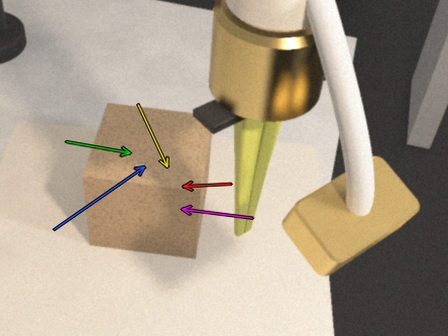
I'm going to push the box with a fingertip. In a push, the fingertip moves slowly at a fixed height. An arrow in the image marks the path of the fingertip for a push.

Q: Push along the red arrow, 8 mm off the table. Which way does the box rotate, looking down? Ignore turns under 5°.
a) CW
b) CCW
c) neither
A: b
